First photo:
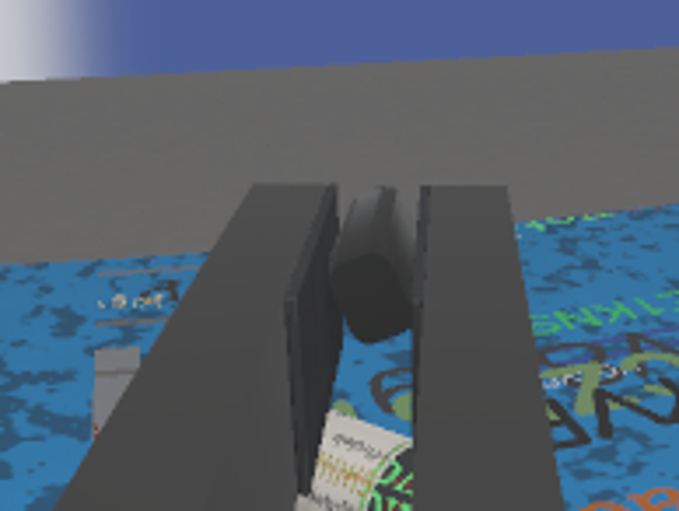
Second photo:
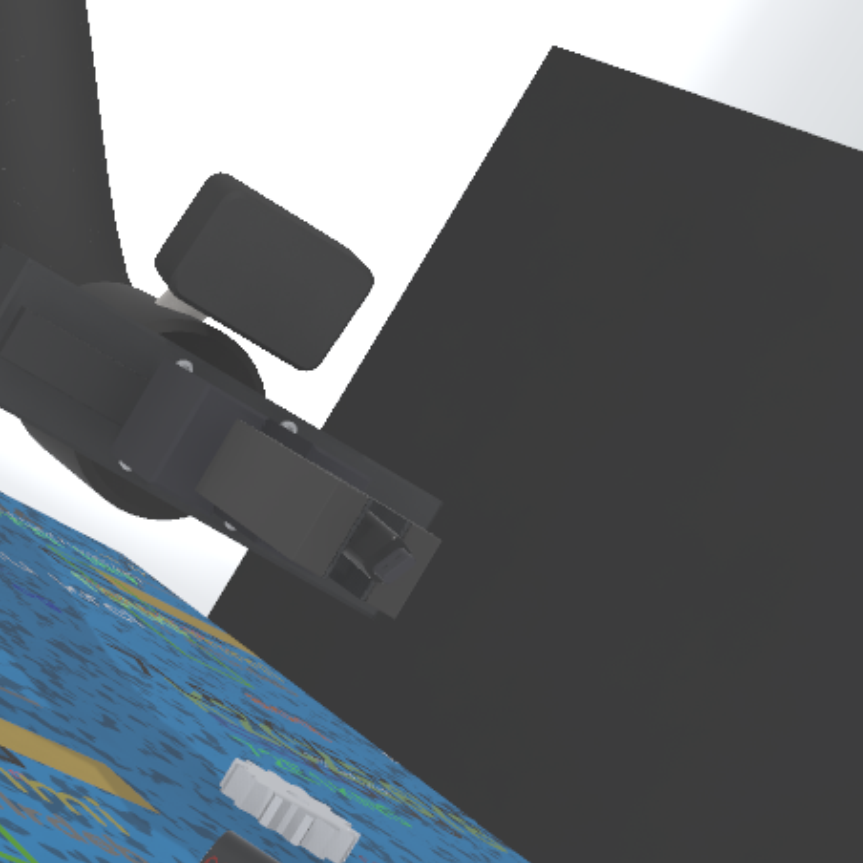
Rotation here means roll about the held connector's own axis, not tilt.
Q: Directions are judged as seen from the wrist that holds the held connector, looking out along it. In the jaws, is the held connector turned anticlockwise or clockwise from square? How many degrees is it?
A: Anticlockwise, 22°
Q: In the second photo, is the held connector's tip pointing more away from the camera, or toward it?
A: Toward
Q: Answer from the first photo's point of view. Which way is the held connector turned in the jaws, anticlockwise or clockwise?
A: Anticlockwise
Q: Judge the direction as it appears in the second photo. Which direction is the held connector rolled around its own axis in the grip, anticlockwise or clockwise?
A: Clockwise
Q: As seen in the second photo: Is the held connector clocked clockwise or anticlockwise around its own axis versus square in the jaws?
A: Clockwise
